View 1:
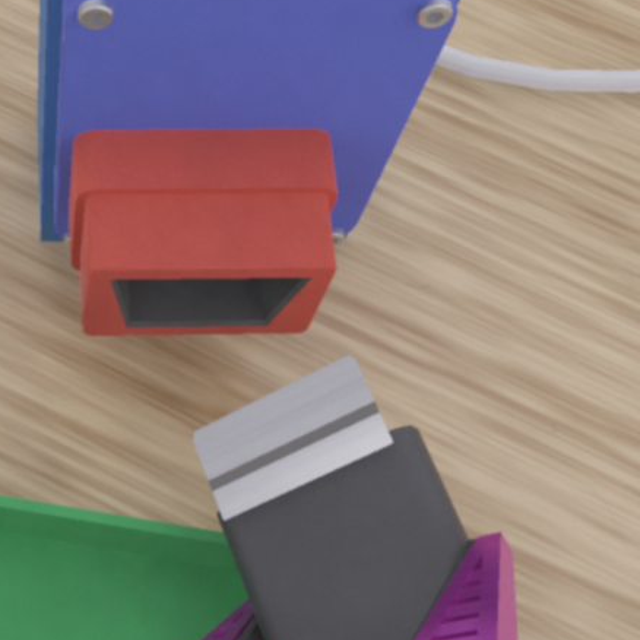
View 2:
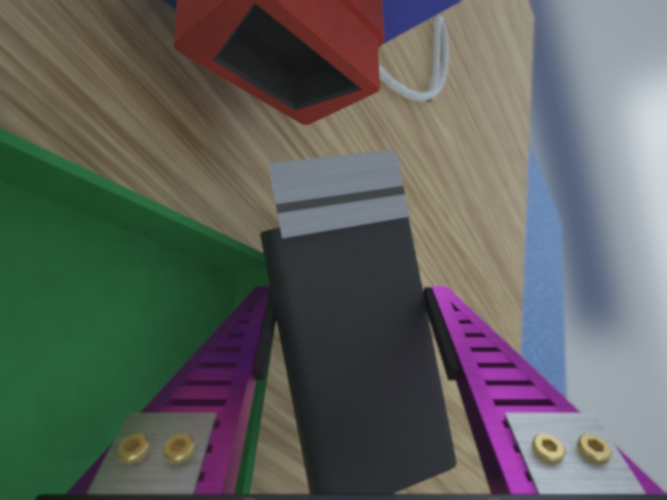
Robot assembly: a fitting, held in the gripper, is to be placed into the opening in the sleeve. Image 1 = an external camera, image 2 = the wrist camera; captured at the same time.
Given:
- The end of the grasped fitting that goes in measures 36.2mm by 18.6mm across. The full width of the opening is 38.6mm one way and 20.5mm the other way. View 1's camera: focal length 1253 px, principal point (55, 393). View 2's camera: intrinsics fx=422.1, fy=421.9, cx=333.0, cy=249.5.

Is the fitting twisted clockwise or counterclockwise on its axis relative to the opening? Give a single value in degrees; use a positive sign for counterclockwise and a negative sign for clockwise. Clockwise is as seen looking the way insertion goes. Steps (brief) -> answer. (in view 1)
Across its leading end, its midline runs from (213, 436) to (361, 363)
Matched to the opening, that would run from (206, 424) to (362, 377)
So it's rolled about 33° counterclockwise
Answer: +33
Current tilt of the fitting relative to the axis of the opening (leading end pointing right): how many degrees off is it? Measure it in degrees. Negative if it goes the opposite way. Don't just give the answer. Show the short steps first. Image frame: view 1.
Leading end at (285, 401)
30 mm back along its center line: (343, 538)
If it were straight, that would be at (300, 545)
The difference has a component of 43.9 px right
At about 5.28 px/mm, that's 43.9 / 5.28 = 8.3 mm
Its back end leans asin(8.3 / 30) = 16° that way, so its leading end points left
Answer: -16
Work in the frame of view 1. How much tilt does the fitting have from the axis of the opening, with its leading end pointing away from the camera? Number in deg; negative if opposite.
-4
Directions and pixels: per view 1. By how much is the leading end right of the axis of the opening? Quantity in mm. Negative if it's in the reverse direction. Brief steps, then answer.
Leading end at (285, 401), opening at (204, 303)
Gap along the axis ≈ 22.7 mm
Pushed straight in, it lands at (274, 300)
Its miss has a component of 70.7 px right
Scale that way ≈ 4.84 px/mm
Offset = 70.7 / 4.84 = 14.6 mm
Answer: +14.6
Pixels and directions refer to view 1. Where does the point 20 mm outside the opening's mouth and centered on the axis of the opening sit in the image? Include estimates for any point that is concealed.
(211, 391)
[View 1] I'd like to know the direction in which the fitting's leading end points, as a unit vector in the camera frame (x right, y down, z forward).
[-0.31, -0.89, 0.35]
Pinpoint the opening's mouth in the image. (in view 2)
(285, 71)
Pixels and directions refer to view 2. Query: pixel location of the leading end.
(324, 164)
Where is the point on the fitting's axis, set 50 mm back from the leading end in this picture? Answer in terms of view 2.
(358, 338)
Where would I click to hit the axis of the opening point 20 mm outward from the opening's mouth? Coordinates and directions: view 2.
(284, 137)
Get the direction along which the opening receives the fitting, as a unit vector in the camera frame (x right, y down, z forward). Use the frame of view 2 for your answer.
[-0.02, -0.97, 0.25]
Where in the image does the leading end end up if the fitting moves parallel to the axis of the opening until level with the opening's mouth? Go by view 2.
(323, 94)
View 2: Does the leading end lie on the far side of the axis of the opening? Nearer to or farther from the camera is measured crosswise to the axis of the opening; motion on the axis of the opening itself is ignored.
Yes
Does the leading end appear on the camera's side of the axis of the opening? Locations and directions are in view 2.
No
